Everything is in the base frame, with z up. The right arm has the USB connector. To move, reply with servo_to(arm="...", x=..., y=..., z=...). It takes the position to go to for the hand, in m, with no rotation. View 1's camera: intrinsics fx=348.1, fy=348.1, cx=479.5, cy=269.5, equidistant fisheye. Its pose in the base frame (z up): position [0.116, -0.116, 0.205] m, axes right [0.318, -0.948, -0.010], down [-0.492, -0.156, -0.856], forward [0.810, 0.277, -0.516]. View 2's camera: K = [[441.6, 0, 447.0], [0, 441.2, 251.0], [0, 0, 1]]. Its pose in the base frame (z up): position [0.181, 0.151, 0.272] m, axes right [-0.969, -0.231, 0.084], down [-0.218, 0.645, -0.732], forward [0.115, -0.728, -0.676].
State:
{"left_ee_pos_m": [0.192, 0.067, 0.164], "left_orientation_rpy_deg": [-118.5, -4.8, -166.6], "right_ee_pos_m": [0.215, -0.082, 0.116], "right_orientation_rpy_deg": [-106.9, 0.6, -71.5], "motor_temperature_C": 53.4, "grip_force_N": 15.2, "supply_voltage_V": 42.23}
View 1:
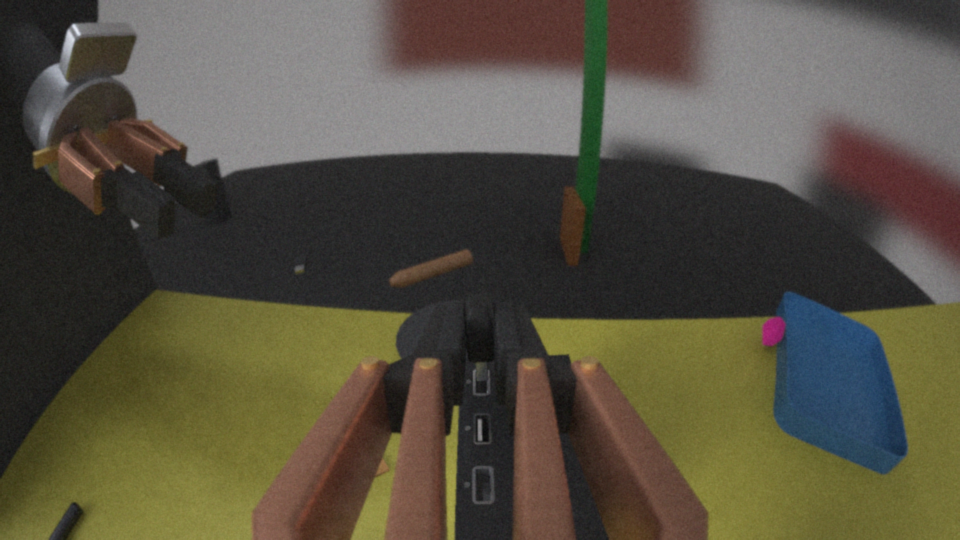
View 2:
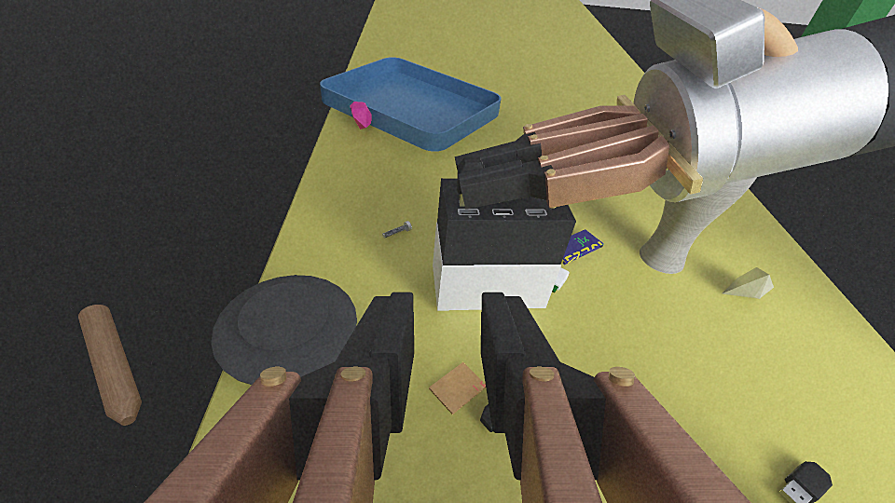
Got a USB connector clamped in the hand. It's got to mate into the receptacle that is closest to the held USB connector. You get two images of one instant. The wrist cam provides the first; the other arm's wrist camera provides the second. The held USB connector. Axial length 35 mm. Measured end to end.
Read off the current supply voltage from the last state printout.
42.23 V
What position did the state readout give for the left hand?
[0.192, 0.067, 0.164]
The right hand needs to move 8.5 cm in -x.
servo_to(arm="right", x=0.130, y=-0.082, z=0.116)
